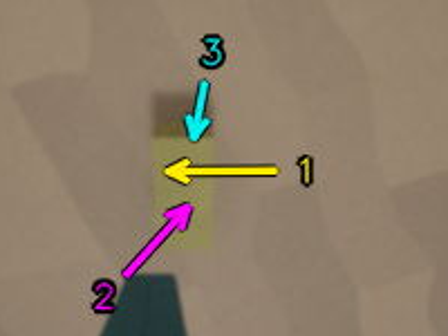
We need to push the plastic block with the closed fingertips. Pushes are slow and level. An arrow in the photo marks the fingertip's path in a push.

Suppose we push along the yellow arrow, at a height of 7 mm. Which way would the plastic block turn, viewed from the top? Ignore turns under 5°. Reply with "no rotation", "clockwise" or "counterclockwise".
counterclockwise
